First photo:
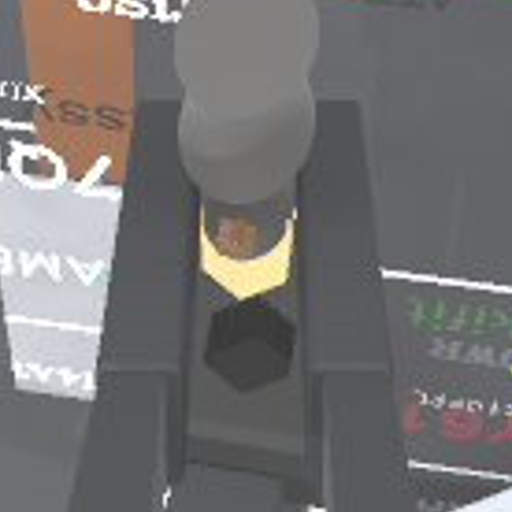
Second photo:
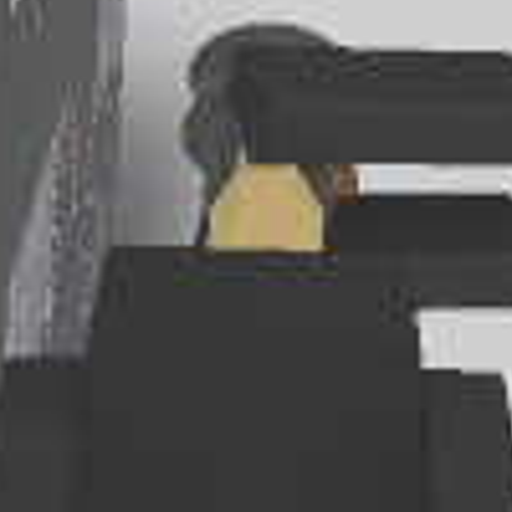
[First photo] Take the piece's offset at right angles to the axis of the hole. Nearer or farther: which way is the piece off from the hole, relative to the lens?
Farther
